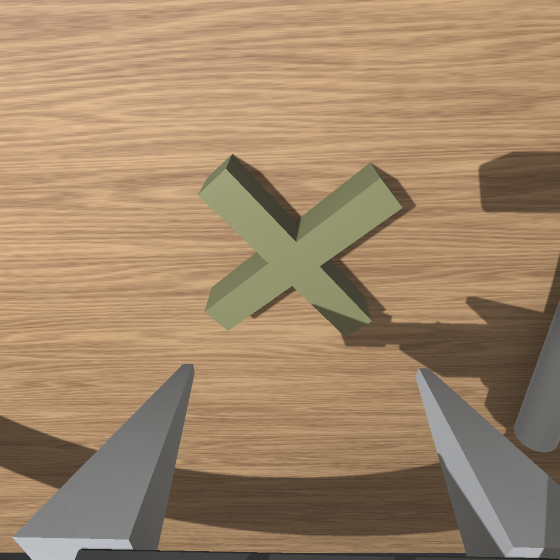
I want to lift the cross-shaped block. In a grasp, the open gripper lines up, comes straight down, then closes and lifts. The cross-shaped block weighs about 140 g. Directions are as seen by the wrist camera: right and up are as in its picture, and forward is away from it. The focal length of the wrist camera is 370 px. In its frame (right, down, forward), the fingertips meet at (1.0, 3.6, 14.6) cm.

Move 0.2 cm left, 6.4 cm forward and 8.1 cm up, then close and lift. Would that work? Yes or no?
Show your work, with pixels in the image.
Open fingertips: (216, 198) and (371, 201)
Their height above the table: 2.0 cm
Way in: a finger hits the cross-shaped block at (214, 208).
Answer: No
